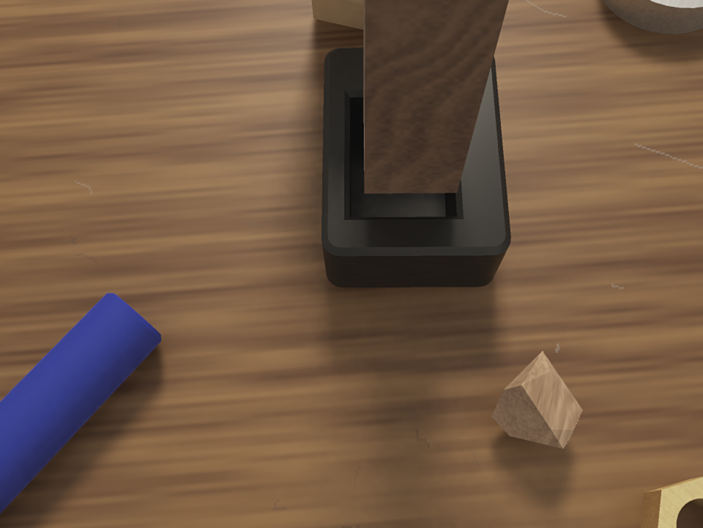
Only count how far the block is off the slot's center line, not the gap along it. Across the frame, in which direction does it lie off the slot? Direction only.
right

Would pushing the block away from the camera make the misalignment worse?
Yes
